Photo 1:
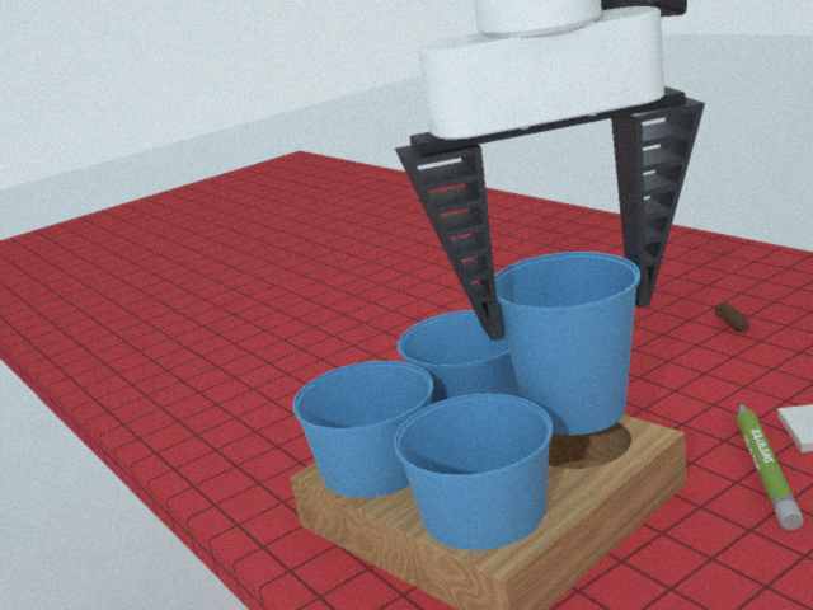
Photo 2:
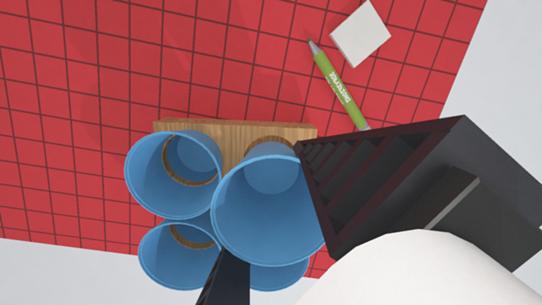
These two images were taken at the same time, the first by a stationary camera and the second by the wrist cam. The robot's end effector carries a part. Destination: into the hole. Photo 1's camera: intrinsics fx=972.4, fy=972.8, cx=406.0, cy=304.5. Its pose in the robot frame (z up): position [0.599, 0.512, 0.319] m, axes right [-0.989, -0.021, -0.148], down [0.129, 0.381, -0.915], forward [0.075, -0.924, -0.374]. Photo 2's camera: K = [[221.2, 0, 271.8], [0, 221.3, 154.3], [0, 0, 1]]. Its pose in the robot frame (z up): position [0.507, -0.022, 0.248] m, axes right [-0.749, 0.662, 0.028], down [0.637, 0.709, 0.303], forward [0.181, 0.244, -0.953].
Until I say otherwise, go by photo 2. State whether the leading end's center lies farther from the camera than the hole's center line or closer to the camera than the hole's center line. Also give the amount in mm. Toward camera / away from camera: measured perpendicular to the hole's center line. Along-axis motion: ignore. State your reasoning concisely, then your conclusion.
Photo 2: leading end at (271, 169), hole at (271, 162)
Photo 1: leading end at (575, 409), hole at (578, 440)
Let g be the gap along the axis, d the offset away from photo 2's camera, and s the offset to the right in photo 2
s ≈ -0.3 mm
In photo 2 it looks 6.3 mm out along the axis: 0.34 g + 0.94 d = 6.3
In photo 1 it looks 16.8 mm out along the axis: 0.86 g - 0.43 d - 0.28 s = 16.8
Solving: g = 19.3 mm, d = -0.3 mm
Answer: Closer, 0.3 mm

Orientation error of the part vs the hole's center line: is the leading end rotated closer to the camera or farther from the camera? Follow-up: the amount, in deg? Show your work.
If it were straight, the part would be seen about 21° from end-on
It's seen about 21° from end-on
Its tail end leans 21 - 21 = 0°
Answer: 0°

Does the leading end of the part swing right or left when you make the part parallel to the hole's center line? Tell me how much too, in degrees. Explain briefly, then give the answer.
Leading end at (271, 169)
50 mm back along its center line: (273, 194)
If it were straight, that would be at (273, 194)
The difference has a component of 0.1 px right
At about 1.37 px/mm, that's 0.1 / 1.37 = 0.1 mm
Its tail end leans asin(0.1 / 50) = 0° that way
Answer: 0°

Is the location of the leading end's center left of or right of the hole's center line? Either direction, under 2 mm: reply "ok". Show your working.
Leading end at (271, 169), hole at (271, 162)
Gap along the axis ≈ 19.4 mm
Pushed straight in, it lands at (270, 162)
Its miss has a component of 0.3 px left
Scale that way ≈ 0.97 px/mm
Offset = 0.3 / 0.97 = 0.3 mm
Answer: ok
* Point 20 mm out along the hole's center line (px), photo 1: (575, 409)
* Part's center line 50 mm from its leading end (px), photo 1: (568, 327)
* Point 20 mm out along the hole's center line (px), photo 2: (271, 169)
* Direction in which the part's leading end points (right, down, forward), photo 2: [-0.03, -0.30, 0.95]
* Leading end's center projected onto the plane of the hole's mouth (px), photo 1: (578, 440)
